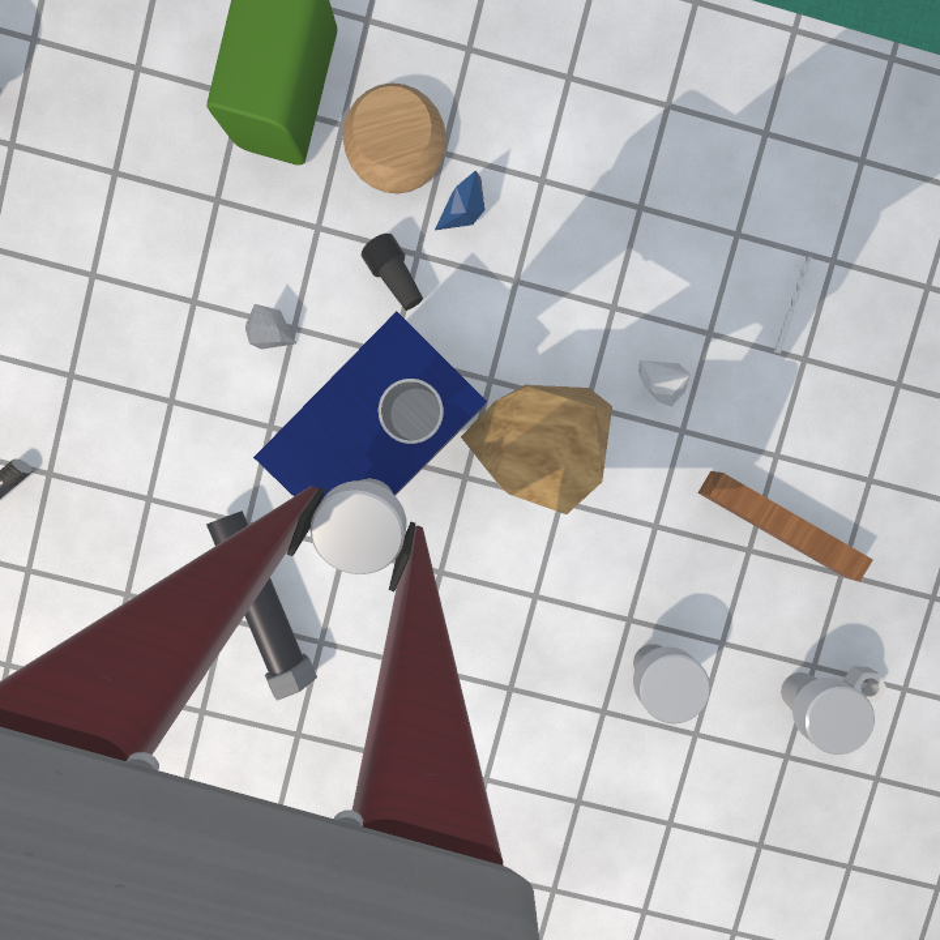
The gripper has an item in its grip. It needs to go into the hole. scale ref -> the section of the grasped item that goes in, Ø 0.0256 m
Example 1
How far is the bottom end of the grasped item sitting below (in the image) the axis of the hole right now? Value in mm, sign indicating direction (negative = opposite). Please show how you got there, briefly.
Leading end at (370, 501), hole at (410, 411)
Gap along the axis ≈ 6.4 mm
Pushed straight in, it lands at (373, 499)
Its miss has a component of 88.6 px down in the image
Scale that way ≈ 2.22 px/mm
Offset = 88.6 / 2.22 = 39.9 mm
Final answer: 39.9
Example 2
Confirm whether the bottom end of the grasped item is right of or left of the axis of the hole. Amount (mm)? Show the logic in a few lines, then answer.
Leading end at (370, 501), hole at (410, 411)
Gap along the axis ≈ 6.4 mm
Pushed straight in, it lands at (373, 499)
Its miss has a component of 38.3 px left
Scale that way ≈ 2.22 px/mm
Offset = 38.3 / 2.22 = 17.3 mm
Final answer: Left, 17.3 mm
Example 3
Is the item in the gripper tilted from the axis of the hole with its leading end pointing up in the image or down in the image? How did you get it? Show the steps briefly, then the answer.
Leading end at (370, 501)
30 mm back along its center line: (358, 531)
If it were straight, that would be at (357, 510)
The difference has a component of 21.7 px down in the image
At about 2.58 px/mm, that's 21.7 / 2.58 = 8.4 mm
Its tail end leans asin(8.4 / 30) = 16° that way, so its leading end points up in the image
Final answer: Up
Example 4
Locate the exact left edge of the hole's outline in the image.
(381, 411)
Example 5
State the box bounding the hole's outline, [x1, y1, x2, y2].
[381, 381, 439, 440]
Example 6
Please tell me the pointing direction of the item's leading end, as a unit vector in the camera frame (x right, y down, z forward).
[-0.02, -0.33, 0.94]
